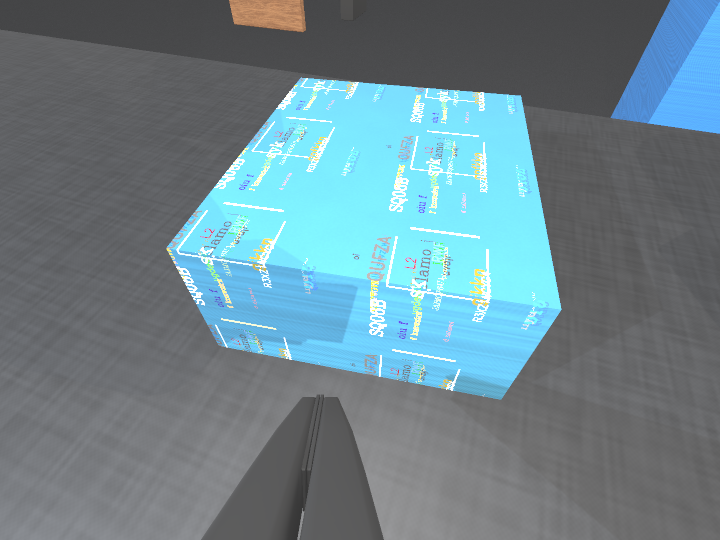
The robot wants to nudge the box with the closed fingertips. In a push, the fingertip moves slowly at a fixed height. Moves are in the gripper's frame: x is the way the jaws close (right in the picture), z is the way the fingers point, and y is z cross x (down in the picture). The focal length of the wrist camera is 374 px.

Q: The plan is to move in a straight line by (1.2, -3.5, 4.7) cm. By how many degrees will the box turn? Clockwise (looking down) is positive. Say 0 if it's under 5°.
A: 0
